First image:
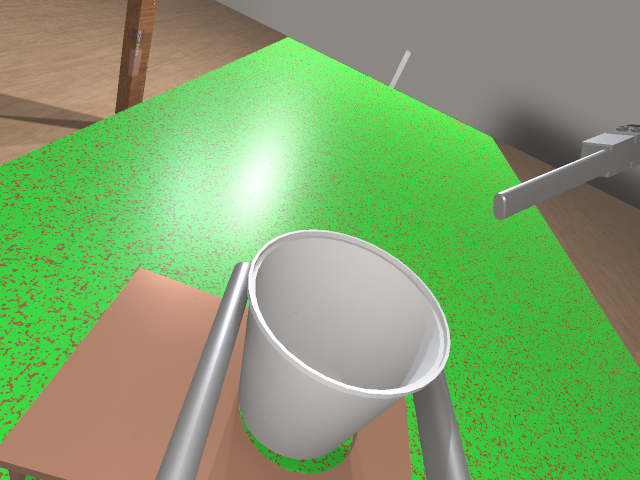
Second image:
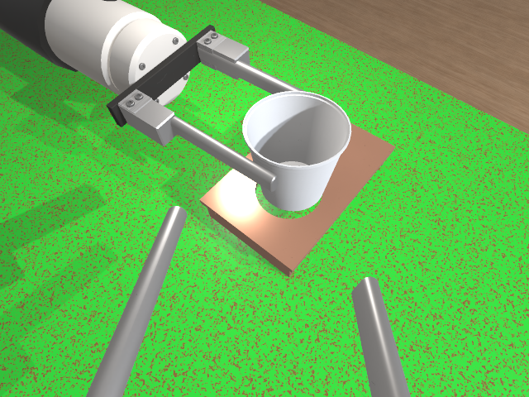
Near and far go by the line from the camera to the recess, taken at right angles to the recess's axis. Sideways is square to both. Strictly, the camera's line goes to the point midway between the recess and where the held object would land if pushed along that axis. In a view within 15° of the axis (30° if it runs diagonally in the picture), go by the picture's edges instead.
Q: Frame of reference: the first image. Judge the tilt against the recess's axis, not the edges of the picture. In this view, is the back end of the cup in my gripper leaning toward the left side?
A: Yes

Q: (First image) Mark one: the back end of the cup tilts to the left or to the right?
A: left

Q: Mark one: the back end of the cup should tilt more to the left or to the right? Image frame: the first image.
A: right

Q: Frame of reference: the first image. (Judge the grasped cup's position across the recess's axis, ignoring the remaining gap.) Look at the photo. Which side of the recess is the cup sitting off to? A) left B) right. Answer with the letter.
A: A

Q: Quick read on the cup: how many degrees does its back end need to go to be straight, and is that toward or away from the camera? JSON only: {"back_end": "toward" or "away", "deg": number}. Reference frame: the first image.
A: {"back_end": "away", "deg": 2}

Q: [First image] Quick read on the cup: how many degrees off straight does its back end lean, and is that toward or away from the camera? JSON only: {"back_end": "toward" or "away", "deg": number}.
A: {"back_end": "toward", "deg": 2}
